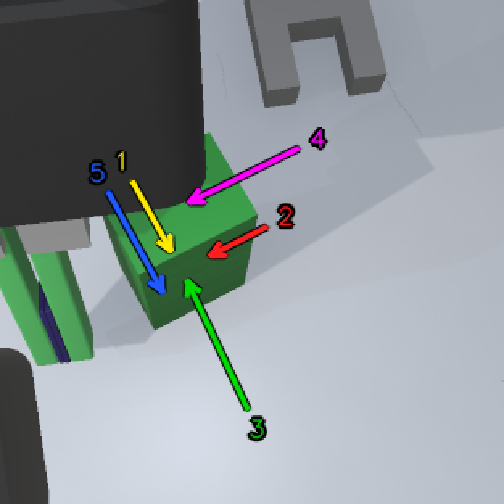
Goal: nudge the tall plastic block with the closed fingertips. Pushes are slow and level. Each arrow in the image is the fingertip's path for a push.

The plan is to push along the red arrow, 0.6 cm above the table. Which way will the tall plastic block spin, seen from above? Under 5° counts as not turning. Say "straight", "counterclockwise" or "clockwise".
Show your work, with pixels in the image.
The push goes from [265, 227] to [210, 255].
In the image, it goes mostly left.
The center of mass is at [178, 243]. Projected to the push's height, it's at [181, 270].
The push's line passes through the center of mass.
Pushing left, through the center of mass, slides it with almost no turn.
Answer: straight
